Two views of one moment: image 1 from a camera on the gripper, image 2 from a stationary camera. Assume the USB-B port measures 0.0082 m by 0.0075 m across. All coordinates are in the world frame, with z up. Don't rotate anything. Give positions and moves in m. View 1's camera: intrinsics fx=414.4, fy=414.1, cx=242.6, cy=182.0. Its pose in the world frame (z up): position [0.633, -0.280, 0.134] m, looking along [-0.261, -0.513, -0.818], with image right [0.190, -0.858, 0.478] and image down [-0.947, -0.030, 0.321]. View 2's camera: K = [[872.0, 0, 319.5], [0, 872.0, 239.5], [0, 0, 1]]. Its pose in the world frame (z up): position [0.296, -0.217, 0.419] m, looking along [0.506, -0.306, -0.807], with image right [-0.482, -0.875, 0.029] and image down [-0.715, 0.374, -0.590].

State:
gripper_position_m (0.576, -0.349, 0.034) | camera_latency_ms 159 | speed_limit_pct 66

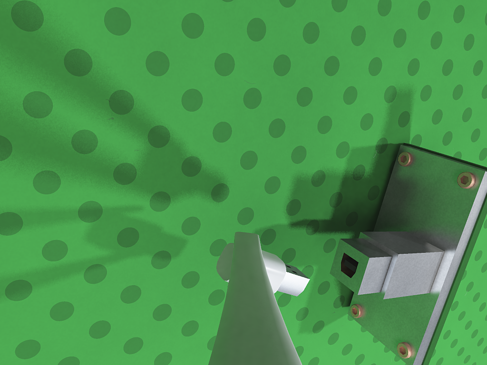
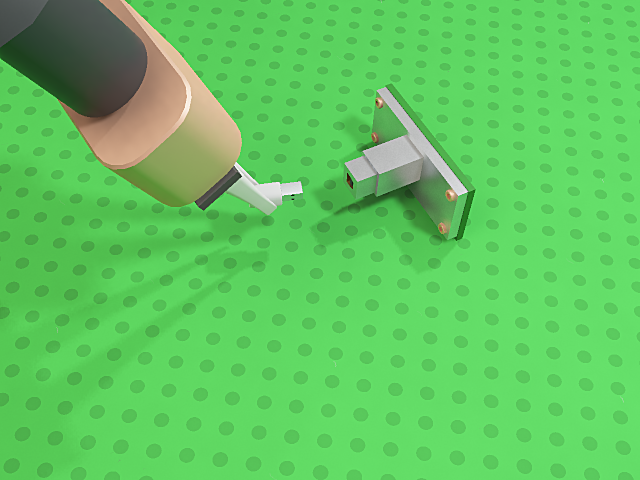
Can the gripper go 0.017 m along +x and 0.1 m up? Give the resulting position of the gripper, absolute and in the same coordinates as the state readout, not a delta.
(0.593, -0.349, 0.134)
